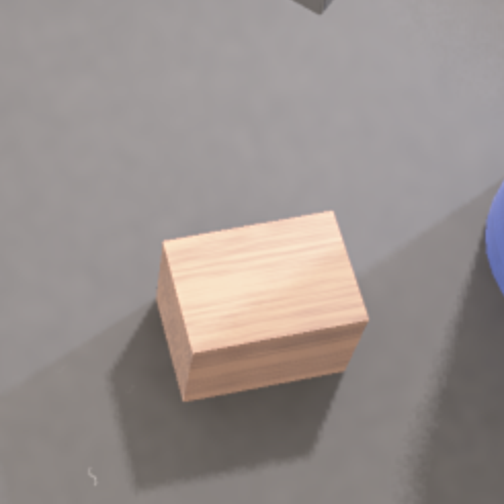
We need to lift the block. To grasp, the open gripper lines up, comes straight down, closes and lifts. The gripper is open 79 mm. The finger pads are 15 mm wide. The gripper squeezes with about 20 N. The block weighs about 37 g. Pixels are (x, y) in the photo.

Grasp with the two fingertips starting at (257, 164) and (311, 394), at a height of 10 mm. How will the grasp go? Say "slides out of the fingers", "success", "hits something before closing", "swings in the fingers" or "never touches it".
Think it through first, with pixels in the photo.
Way in: clear.
The fingers overlap it by 24 mm from their tips.
Width at the pads: 36 mm
Once gripped, the pads press on it about 5° from head-on.
Weight: about 37 g
Center of mass: (256, 308), 12 mm horizontally from the middle of where it's gripped
The pads can hold that.
Answer: success
